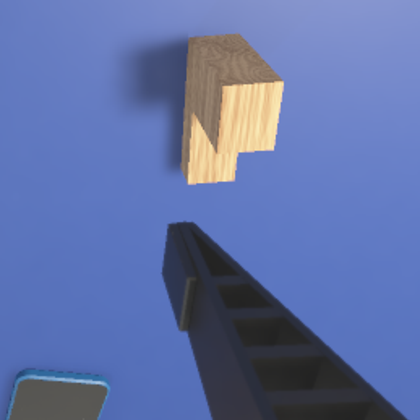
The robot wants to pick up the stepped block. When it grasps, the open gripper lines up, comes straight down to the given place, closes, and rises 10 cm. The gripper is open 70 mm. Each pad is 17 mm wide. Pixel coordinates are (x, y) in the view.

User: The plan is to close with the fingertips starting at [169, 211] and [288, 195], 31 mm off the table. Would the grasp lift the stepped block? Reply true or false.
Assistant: false
